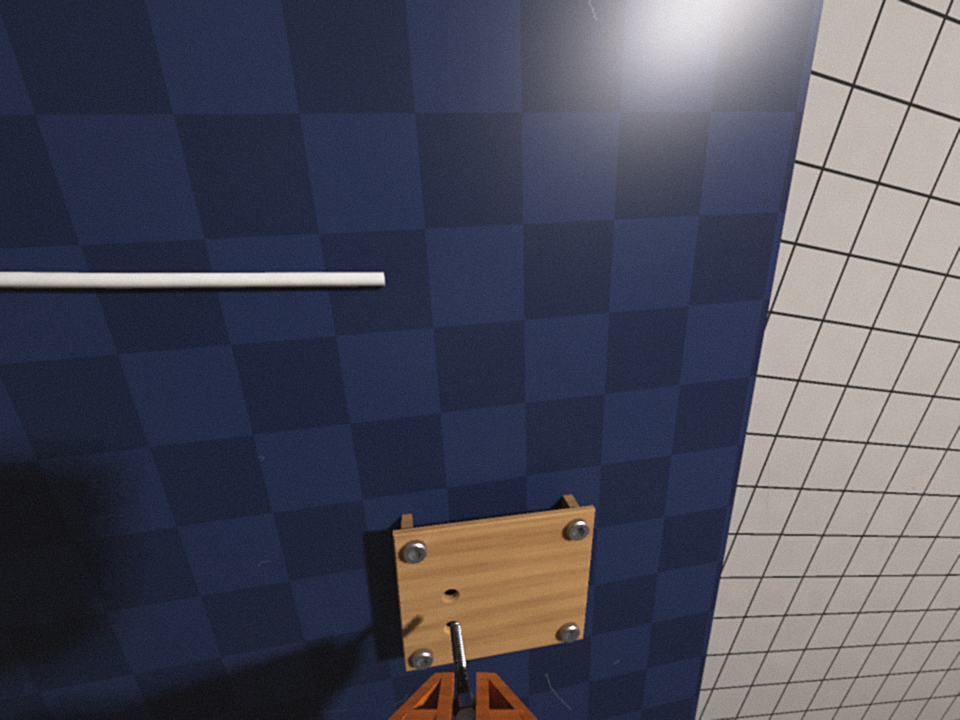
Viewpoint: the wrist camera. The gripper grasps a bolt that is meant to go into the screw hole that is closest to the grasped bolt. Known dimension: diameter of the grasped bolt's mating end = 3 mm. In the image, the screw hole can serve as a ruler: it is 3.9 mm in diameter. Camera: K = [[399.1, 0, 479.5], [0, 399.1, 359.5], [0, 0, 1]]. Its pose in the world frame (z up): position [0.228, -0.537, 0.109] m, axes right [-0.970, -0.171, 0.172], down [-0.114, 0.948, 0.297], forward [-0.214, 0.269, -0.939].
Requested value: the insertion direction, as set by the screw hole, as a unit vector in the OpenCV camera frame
[-0.17, -0.30, 0.94]
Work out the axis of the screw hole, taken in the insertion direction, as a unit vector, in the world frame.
[0.00, 0.00, -1.00]
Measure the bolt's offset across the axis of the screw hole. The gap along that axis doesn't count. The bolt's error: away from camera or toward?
Toward the camera.
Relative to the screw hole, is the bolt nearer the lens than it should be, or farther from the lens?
Nearer
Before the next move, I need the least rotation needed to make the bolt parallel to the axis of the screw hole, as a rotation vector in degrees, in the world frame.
[0, 0, 0]
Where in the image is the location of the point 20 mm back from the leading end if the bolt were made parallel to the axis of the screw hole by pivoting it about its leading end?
(465,712)
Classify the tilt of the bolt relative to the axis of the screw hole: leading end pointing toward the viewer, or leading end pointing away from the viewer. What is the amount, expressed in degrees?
0°
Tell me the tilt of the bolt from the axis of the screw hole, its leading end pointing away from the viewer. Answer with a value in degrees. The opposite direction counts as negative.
0
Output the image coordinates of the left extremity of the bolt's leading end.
(449,627)
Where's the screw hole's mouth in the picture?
(450,596)
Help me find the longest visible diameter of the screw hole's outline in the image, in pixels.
14 px
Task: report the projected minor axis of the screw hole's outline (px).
10 px
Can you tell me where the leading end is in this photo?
(455,626)
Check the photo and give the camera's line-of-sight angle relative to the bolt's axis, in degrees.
51°
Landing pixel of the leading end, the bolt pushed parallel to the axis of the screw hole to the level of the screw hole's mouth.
(450,588)
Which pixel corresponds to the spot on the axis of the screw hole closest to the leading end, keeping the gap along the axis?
(455,634)
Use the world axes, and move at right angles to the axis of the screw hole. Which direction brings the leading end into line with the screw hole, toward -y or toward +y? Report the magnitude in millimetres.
+y, 2.7 mm
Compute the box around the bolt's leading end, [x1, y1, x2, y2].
[449, 621, 460, 630]
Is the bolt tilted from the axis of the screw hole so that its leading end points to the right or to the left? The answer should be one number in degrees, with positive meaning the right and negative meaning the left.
0
